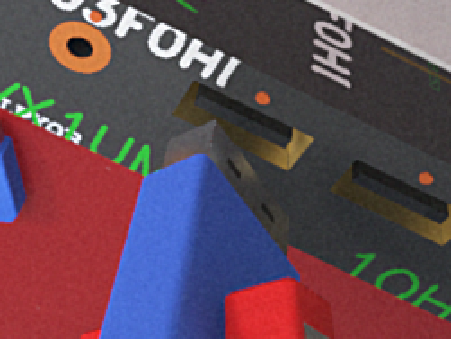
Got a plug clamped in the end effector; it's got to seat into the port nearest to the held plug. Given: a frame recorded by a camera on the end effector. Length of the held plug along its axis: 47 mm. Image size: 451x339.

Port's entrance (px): (242, 126)
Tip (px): (230, 178)
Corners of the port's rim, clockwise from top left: (194, 79), (314, 138), (288, 170), (171, 114)
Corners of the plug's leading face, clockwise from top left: (169, 138), (215, 118), (289, 216), (243, 233)
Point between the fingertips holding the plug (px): (200, 318)
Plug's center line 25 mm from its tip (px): (208, 332)
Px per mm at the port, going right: 6.5
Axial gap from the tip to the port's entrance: 9.7 mm
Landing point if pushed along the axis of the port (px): (239, 129)

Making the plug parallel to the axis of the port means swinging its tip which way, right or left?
Right

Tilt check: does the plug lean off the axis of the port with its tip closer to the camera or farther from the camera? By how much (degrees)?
Farther, 5°

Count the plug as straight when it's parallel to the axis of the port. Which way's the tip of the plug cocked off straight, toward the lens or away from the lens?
Away

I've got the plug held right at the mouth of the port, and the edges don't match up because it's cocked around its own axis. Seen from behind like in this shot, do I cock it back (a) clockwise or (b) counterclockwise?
b

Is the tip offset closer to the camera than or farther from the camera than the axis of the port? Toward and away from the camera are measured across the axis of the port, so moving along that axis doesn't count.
Farther

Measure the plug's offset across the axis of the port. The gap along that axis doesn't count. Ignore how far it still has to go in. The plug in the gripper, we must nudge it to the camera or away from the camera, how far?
To the camera, 0.8 mm.
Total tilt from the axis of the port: 6°
